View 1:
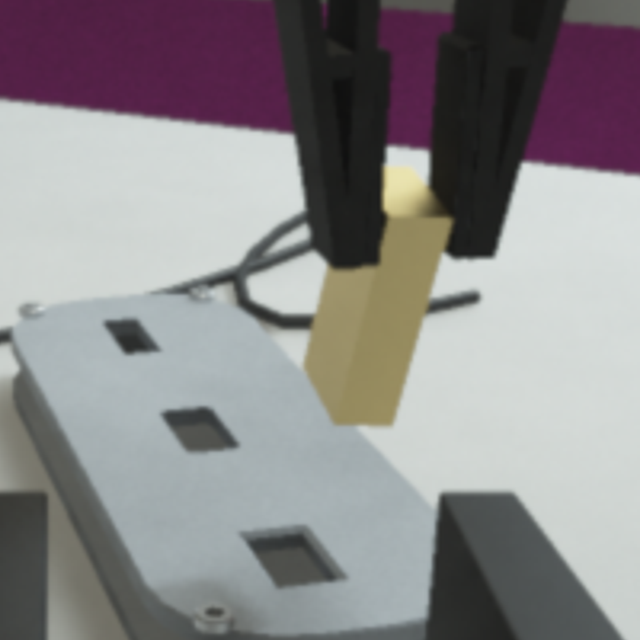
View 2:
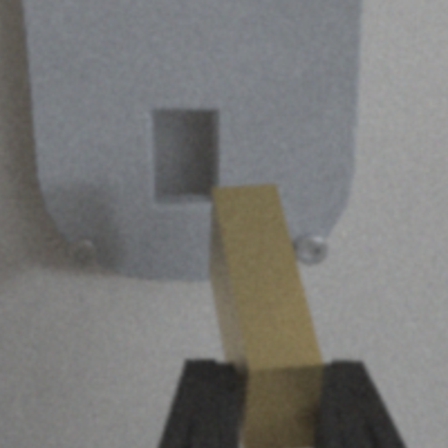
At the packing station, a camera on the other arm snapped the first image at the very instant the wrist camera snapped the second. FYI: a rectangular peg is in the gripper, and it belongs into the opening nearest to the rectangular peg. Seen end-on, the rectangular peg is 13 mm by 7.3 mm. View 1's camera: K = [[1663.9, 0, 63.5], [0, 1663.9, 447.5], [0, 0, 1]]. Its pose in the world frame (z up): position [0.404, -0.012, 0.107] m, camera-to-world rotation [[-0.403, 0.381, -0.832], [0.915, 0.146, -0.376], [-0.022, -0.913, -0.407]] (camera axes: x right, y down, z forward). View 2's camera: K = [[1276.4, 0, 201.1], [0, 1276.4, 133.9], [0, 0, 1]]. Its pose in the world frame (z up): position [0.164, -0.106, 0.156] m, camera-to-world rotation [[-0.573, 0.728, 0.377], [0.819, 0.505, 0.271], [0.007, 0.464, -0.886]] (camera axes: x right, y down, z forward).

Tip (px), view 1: (346, 396)
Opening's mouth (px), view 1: (291, 555)
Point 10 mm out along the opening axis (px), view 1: (294, 481)
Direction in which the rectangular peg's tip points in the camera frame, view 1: [-0.13, 0.83, 0.55]
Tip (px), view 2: (241, 228)
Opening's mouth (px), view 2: (183, 161)
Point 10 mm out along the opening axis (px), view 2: (182, 200)
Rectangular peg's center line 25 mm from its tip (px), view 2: (278, 397)
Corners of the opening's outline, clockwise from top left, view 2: (151, 114), (212, 113), (214, 205), (154, 206)
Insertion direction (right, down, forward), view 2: [-0.01, -0.46, 0.89]
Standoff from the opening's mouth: 19.5 mm
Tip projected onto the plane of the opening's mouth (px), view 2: (236, 147)
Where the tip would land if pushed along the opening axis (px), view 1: (339, 542)

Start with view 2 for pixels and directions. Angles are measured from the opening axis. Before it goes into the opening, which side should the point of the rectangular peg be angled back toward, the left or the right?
It should be angled back toward the right.

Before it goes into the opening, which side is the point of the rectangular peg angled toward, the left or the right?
It's angled toward the left.

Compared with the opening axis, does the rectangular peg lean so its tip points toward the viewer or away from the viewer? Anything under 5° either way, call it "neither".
Toward

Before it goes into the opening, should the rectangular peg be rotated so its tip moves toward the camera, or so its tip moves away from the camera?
It should be rotated so its tip moves away from the camera.

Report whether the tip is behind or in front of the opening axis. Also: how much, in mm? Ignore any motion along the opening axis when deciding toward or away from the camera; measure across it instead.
In front, 1.7 mm

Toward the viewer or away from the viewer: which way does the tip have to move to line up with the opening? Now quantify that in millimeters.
Away, 1.7 mm

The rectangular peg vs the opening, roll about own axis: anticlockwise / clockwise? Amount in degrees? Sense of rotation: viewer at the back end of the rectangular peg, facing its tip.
Clockwise, 1.7°
